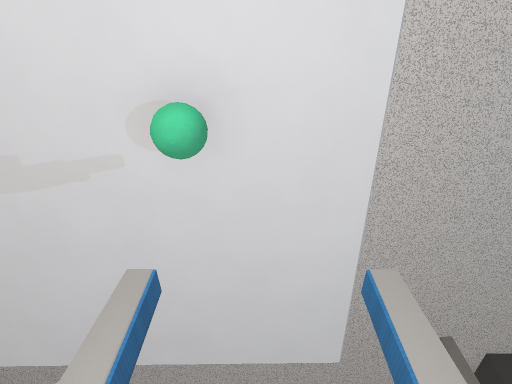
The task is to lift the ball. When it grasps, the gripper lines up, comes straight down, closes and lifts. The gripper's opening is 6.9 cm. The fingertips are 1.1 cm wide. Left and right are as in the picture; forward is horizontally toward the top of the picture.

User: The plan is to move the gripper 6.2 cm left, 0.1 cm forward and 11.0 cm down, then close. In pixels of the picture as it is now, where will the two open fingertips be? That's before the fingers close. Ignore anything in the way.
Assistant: (115, 150) and (219, 149)

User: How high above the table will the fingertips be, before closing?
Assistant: 5.2 cm

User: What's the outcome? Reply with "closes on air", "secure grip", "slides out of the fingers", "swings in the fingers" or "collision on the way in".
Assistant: closes on air

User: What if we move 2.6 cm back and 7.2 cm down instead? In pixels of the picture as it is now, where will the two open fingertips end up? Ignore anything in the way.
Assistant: (202, 217) and (318, 217)
